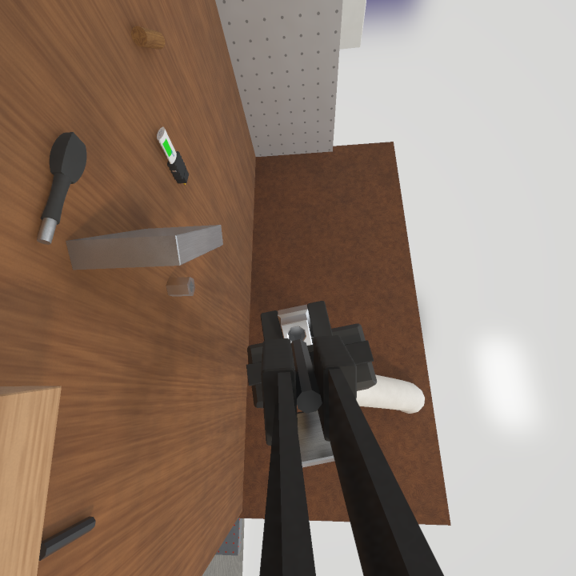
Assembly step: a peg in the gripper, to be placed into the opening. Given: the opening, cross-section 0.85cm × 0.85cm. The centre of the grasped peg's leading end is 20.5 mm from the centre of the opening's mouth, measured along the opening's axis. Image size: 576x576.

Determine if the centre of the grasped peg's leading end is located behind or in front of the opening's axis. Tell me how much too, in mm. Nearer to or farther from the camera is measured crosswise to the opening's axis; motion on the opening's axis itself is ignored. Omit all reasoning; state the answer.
In front, 2.1 mm
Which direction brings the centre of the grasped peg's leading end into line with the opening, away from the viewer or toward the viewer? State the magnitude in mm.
Away, 2.1 mm
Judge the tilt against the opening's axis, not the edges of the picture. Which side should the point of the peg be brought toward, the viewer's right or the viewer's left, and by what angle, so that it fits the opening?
The viewer's right, 2.6°
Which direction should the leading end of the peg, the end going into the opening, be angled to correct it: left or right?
right
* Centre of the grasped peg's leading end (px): [298, 347]
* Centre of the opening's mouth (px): [296, 335]
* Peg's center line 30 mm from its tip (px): [305, 385]
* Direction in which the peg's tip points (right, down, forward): [-0.05, -0.24, 0.97]
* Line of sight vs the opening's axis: 21.7°
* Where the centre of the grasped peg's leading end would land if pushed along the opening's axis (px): [296, 331]
